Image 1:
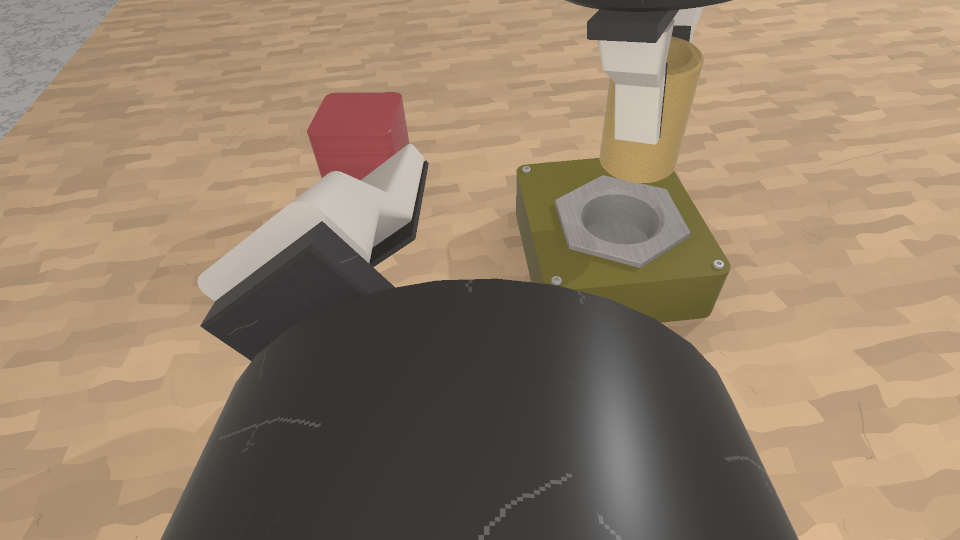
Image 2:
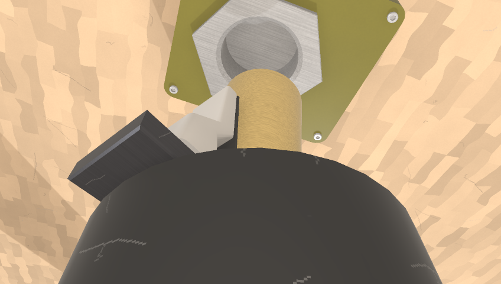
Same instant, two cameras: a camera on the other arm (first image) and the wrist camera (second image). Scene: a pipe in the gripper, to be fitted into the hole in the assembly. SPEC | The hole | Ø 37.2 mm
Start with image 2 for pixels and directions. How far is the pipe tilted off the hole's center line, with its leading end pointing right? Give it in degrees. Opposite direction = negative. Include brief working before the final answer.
Leading end at (261, 104)
20 mm back along its center line: (256, 133)
If it were straight, that would be at (258, 135)
The difference has a component of 1.8 px left
At about 2.63 px/mm, that's 1.8 / 2.63 = 0.7 mm
Its back end leans asin(0.7 / 20) = 2° that way, so its leading end points right
Final answer: 2

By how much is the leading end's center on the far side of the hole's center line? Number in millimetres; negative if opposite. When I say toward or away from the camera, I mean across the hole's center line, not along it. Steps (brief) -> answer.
Image 2: leading end at (261, 104), hole at (259, 59)
Image 1: leading end at (637, 159), hole at (620, 214)
Let g be the gap along the axis, d the offset away from image 2's camera, and s the offset to the right in image 2
s ≈ 4.0 mm
In image 2 it looks 18.3 mm out along the axis: 0.47 g + 0.88 d - 0.02 s = 18.3
In image 1 it looks 25.8 mm out along the axis: 0.77 g + 0.37 d + 0.51 s = 25.8
Solving: g = 28.0 mm, d = 5.9 mm
Final answer: 5.9

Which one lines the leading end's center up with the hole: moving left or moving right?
Left

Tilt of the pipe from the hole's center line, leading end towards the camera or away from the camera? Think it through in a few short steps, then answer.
Leading end at (261, 104)
20 mm back along its center line: (256, 133)
If it were straight, that would be at (258, 135)
The difference has a component of 1.6 px towards the camera
At about 2.02 px/mm, that's 1.6 / 2.02 = 0.8 mm
Its back end leans asin(0.8 / 20) = 2° that way, so its leading end points away from the camera
Final answer: Away

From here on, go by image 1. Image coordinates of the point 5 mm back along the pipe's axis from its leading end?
(639, 149)

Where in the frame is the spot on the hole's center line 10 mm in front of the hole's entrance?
(623, 198)

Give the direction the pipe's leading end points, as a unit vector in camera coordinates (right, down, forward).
[0.07, 0.66, 0.75]

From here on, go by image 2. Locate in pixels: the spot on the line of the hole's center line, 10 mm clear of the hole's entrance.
(257, 70)

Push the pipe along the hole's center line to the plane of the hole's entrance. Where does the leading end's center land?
(265, 71)

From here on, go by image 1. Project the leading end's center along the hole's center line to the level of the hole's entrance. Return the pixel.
(627, 207)

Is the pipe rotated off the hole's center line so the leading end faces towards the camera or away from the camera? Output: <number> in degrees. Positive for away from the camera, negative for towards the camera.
3
